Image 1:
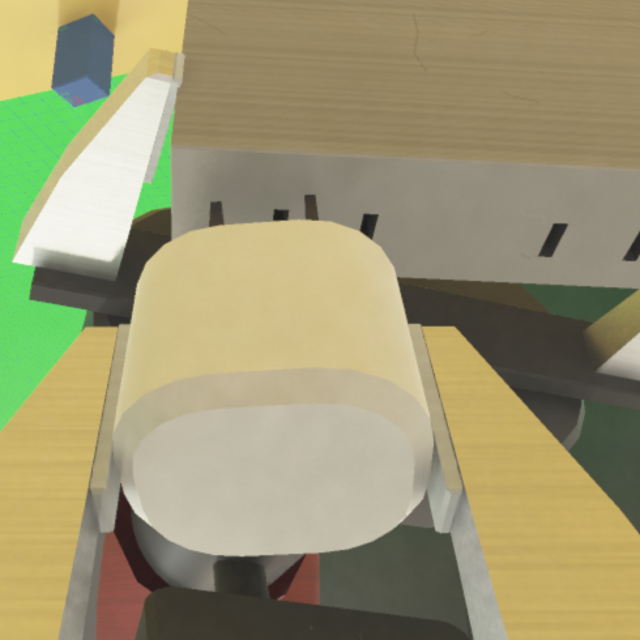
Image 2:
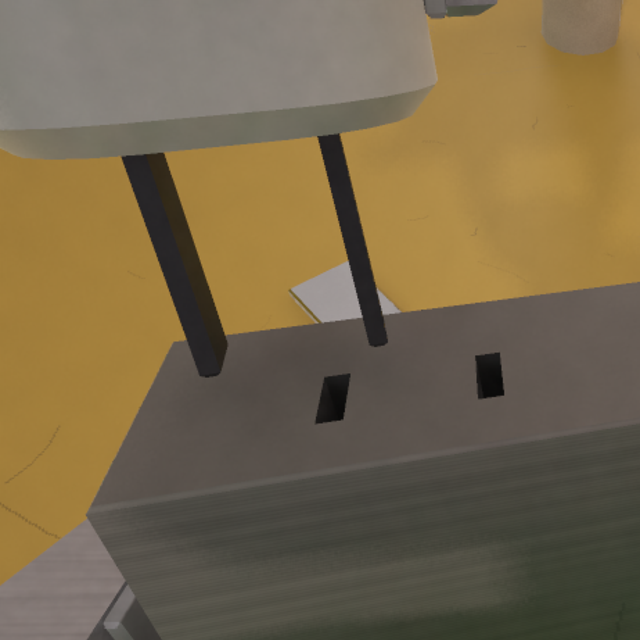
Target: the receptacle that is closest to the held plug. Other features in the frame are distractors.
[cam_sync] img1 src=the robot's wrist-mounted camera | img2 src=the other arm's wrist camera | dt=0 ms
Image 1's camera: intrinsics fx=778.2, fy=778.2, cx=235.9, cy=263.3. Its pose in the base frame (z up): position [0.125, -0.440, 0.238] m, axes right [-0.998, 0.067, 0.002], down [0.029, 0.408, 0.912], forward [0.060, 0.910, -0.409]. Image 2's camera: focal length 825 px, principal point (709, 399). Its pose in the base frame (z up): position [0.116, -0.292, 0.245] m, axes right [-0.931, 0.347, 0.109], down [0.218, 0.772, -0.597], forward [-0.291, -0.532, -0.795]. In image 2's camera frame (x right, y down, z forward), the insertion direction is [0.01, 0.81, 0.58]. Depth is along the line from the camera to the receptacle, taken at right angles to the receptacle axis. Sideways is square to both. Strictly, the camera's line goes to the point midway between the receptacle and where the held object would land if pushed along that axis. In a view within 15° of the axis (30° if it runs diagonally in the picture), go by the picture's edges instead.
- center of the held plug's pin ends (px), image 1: (264, 215)
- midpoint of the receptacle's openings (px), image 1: (323, 229)
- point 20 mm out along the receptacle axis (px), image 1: (332, 339)
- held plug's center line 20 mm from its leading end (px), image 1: (267, 313)
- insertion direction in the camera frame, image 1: [0.02, -0.73, 0.68]
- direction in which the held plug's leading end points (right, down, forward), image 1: [0.01, -0.62, 0.78]
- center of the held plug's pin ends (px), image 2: (299, 348)
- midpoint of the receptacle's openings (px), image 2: (412, 386)
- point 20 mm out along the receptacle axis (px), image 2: (351, 152)
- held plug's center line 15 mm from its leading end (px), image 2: (246, 169)
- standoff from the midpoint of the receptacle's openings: 2.5 mm
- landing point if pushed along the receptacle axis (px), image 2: (307, 373)
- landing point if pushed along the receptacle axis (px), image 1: (264, 203)

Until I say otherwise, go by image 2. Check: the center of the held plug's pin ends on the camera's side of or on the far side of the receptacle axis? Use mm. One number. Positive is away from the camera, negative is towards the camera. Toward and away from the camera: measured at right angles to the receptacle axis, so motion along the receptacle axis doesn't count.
6.3

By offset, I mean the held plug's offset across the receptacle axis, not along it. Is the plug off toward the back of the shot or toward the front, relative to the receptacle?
Toward the back

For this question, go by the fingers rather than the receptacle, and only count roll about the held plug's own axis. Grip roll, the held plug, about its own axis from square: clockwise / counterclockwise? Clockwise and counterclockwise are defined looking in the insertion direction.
counterclockwise

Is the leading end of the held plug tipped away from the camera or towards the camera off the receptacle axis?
towards

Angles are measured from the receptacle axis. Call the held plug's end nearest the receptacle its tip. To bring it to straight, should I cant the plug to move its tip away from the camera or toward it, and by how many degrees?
Tip away from the camera, 8°

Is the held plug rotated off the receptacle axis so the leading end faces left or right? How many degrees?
2° left

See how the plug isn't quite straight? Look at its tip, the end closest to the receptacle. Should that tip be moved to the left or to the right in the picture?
Right

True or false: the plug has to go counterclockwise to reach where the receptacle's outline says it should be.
False.

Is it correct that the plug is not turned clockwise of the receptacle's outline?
Yes
